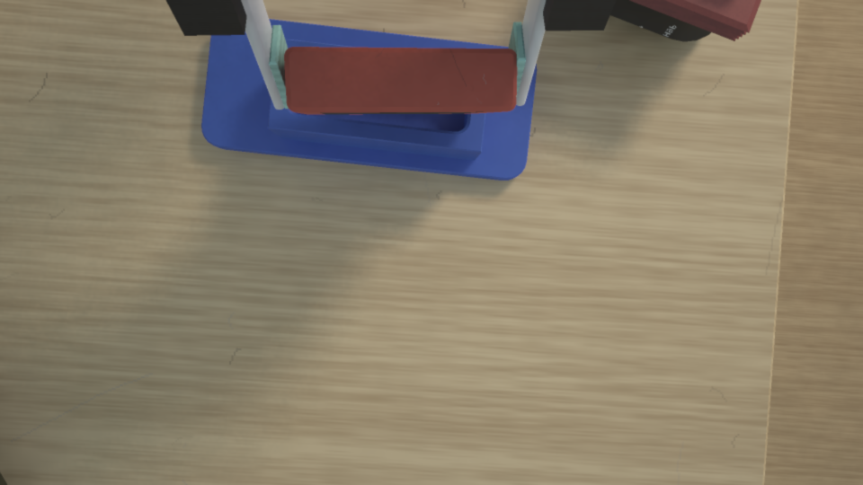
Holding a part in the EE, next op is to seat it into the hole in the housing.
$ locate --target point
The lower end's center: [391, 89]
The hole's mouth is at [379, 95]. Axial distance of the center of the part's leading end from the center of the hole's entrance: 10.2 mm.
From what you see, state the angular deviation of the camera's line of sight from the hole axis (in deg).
13

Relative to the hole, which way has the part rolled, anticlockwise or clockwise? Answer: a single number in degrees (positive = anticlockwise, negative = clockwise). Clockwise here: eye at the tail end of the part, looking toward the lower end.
7

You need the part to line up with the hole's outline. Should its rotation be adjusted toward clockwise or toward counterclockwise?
It should be adjusted toward clockwise.

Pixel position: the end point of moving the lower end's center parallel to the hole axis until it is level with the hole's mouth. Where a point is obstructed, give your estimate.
[392, 96]

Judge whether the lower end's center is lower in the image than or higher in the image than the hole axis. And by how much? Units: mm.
0.6 mm lower

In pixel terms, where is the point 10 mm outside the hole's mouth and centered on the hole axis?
[377, 87]

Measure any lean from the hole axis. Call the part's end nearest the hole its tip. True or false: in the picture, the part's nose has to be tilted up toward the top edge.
False

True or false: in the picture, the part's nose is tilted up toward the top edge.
True

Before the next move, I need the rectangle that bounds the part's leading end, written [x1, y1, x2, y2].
[303, 68, 476, 110]

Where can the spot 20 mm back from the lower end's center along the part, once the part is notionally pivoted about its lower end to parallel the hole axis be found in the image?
[388, 72]

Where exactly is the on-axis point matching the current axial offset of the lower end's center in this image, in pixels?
[377, 87]

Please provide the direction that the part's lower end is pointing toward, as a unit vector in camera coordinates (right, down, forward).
[-0.13, -0.19, 0.97]

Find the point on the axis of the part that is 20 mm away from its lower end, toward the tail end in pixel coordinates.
[396, 85]

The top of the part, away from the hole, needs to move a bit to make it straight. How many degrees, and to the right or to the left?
6° to the left

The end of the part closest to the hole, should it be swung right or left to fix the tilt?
It should be swung right.
